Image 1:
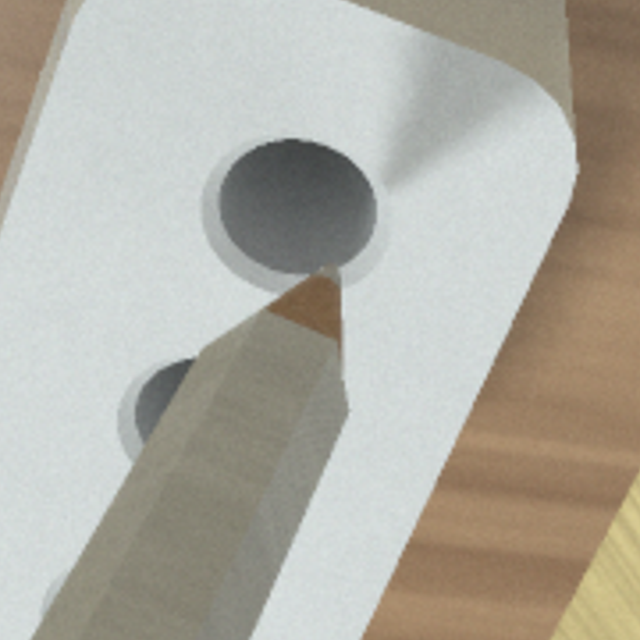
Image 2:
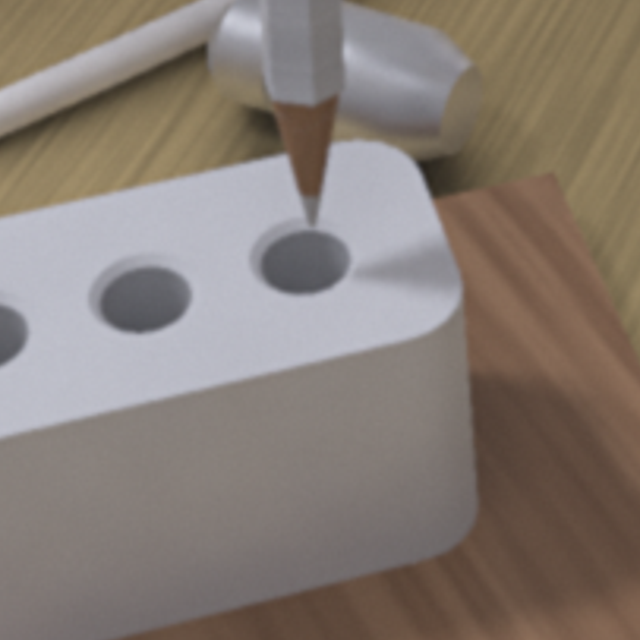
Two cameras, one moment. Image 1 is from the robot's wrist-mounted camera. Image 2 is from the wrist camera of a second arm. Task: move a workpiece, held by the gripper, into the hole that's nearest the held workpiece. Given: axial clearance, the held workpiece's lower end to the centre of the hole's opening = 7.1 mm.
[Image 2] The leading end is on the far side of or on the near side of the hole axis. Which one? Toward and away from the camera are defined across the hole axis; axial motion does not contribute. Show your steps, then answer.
Image 2: leading end at [312, 224], hole at [304, 255]
Image 1: leading end at [333, 269], hole at [297, 216]
Let g be the gap along the axis, d the offset away from image 2's camera, and s the offset to the right in image 2
s ≈ 1.3 mm
In image 2 it looks 3.4 mm out along the axis: 0.71 g + 0.7 d = 3.4
In image 1 it looks 2.7 mm across the axis (right is positive): -0.93 d + 0.38 s = 2.7
Solving: g = 7.1 mm, d = -2.4 mm
Final answer: near side
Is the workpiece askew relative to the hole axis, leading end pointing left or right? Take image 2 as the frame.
left
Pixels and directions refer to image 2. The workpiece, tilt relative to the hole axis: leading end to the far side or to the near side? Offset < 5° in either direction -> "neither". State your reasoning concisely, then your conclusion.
If it were straight, the workpiece would be seen about 46° from end-on
It's seen about 57° from end-on
Its back end leans 57 - 46 = 11° to the far side, so its leading end points to the near side
Final answer: near side
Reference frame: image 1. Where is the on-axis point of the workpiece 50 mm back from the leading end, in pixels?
[148, 630]
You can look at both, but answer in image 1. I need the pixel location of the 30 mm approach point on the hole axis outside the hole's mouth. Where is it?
[272, 458]
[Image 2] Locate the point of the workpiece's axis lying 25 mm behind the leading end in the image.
[302, 35]
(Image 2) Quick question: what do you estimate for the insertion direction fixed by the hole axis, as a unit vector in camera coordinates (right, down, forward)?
[0.04, 0.77, 0.64]
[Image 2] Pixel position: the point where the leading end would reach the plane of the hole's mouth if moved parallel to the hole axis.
[317, 268]
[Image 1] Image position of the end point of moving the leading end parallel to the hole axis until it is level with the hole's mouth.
[337, 217]
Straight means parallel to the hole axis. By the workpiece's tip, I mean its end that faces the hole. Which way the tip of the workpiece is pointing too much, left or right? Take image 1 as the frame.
It points too much to the right.
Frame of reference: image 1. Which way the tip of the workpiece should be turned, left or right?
It should be turned to the left.
